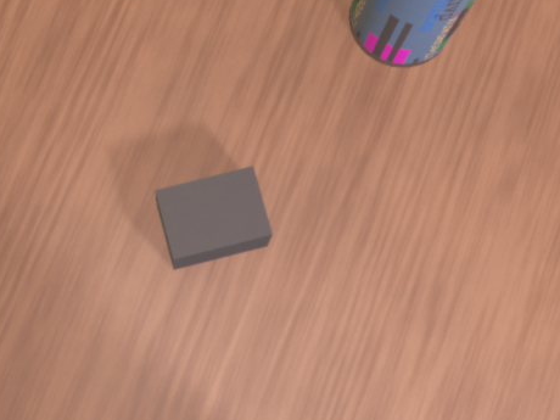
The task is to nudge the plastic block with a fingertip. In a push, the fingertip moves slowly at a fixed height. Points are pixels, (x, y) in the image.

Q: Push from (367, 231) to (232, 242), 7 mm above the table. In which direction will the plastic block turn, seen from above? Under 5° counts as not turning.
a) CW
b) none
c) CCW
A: a

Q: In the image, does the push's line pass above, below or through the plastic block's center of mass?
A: Below it

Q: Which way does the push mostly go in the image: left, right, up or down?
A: left
